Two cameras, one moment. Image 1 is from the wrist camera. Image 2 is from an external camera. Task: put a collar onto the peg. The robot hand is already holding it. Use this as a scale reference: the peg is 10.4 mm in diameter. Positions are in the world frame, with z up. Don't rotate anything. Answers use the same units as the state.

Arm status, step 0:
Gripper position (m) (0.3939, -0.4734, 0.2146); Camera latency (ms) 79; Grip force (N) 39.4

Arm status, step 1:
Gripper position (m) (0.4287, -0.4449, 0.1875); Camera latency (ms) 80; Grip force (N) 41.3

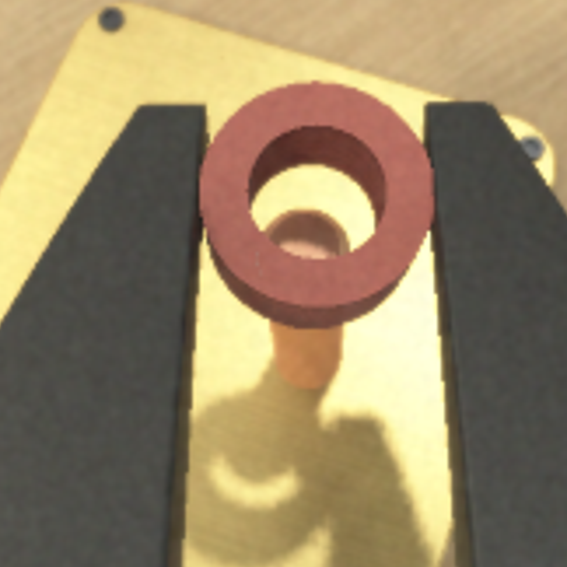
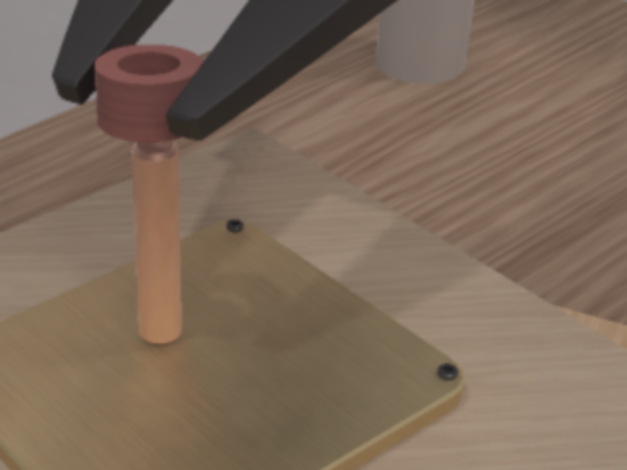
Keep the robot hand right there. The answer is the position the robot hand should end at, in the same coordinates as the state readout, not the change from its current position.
(0.4287, -0.4449, 0.1875)
